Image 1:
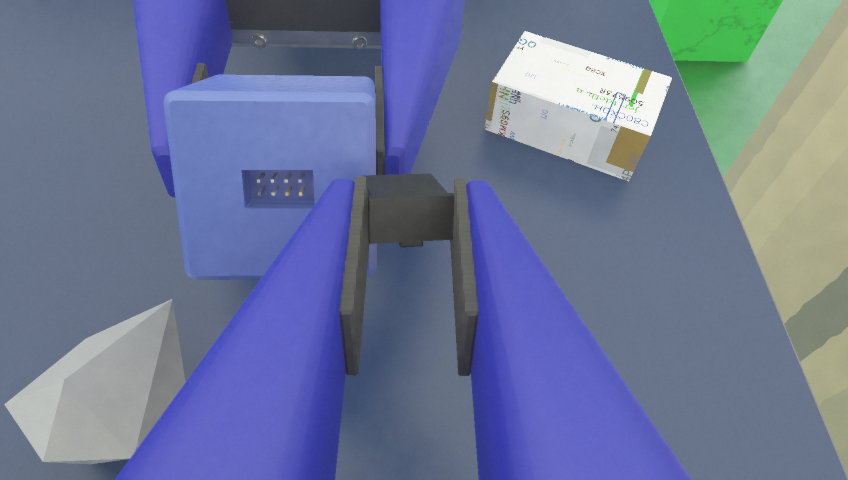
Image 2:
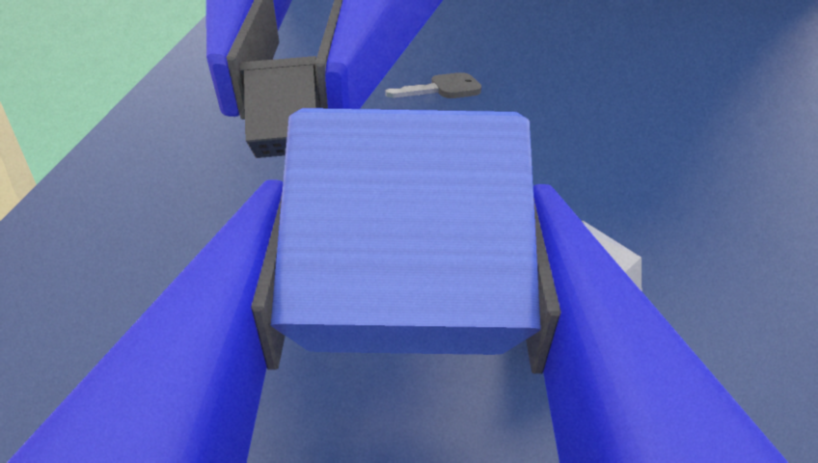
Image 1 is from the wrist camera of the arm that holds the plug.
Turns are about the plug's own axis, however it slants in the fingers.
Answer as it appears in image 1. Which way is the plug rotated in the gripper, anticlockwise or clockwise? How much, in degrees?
0°
